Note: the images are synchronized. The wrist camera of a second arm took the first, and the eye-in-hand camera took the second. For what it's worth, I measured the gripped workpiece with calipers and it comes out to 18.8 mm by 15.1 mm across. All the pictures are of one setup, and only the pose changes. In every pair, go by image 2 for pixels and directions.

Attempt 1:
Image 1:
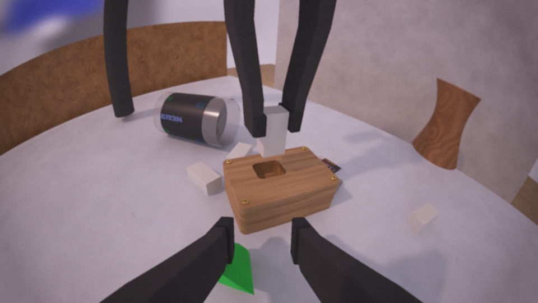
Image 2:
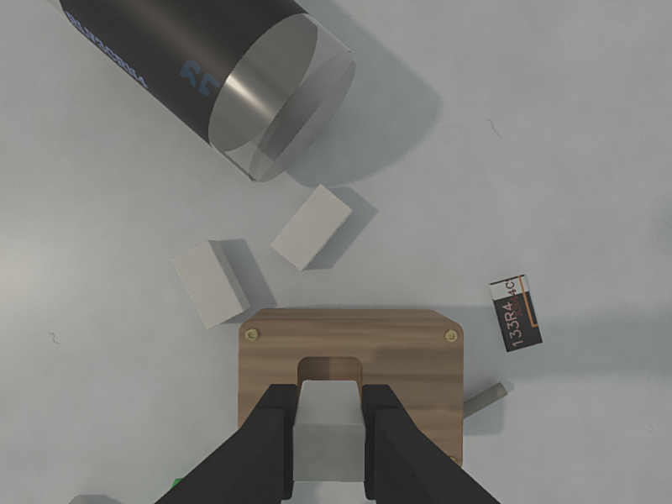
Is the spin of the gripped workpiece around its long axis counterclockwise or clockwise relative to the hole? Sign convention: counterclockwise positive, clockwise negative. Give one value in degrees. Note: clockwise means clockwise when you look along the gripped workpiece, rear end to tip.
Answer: 0
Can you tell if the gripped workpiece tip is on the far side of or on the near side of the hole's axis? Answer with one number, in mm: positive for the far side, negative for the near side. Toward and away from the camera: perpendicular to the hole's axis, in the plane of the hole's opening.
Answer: 0.0
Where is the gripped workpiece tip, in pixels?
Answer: [329, 401]
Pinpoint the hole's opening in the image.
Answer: [329, 384]
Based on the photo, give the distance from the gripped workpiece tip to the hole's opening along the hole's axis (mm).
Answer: 18.5 mm

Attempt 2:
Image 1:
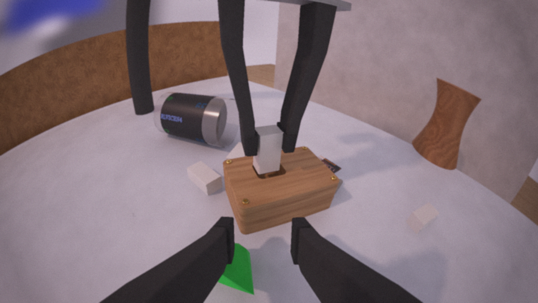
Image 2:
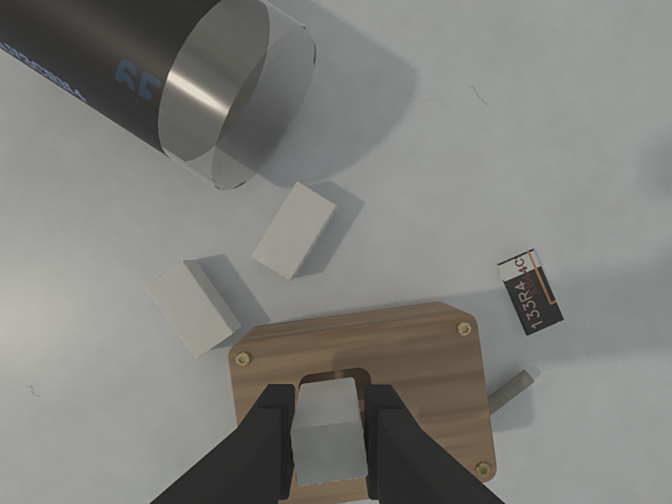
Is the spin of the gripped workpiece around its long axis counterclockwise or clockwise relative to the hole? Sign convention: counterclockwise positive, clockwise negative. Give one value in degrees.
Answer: 0
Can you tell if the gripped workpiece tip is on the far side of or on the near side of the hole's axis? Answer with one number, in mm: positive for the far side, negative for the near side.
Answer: -0.7
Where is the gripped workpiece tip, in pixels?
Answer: [329, 401]
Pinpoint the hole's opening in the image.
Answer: [337, 401]
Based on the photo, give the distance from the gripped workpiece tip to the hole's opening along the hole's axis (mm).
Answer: 1.8 mm

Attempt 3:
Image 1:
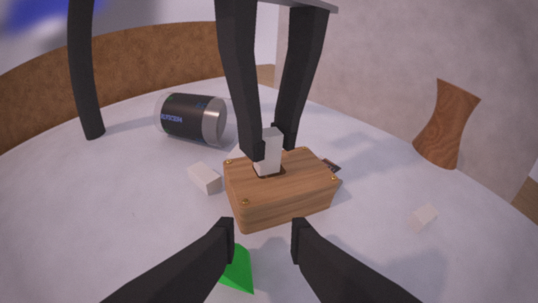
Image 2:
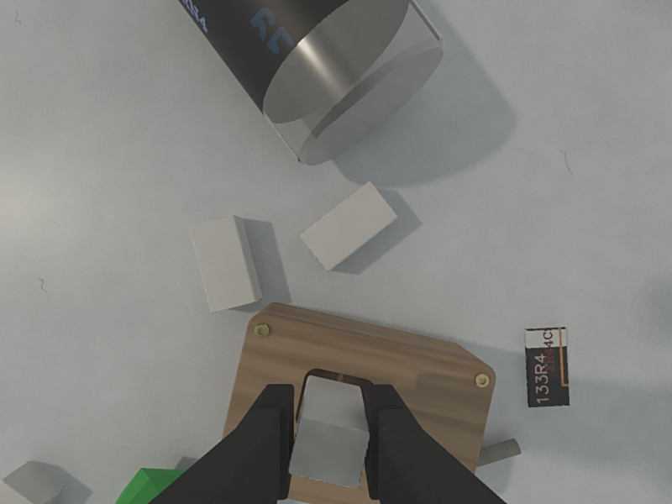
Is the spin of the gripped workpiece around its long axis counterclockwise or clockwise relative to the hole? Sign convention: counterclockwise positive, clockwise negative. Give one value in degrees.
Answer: 0
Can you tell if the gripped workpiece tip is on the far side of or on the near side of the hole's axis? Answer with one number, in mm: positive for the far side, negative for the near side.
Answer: -1.1
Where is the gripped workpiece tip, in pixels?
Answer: [329, 401]
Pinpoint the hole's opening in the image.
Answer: [335, 404]
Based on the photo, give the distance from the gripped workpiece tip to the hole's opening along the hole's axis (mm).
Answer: 0.2 mm

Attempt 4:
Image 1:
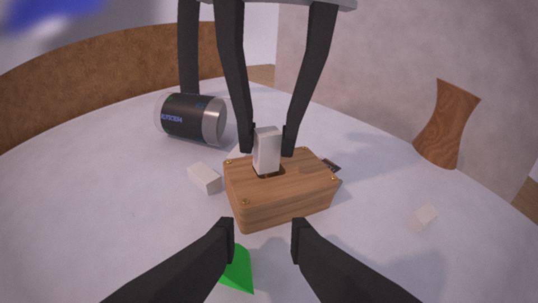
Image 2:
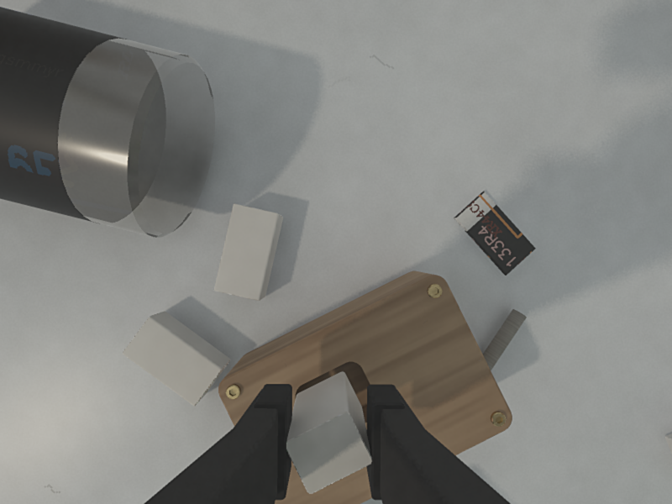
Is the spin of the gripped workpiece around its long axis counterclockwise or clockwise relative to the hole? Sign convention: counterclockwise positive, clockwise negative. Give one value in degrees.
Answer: 0
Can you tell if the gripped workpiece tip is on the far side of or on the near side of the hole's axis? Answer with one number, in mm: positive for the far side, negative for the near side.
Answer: -0.3
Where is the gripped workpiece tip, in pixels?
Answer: [329, 401]
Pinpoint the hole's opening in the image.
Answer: [337, 401]
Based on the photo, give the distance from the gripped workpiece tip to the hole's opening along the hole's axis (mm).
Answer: 0.8 mm
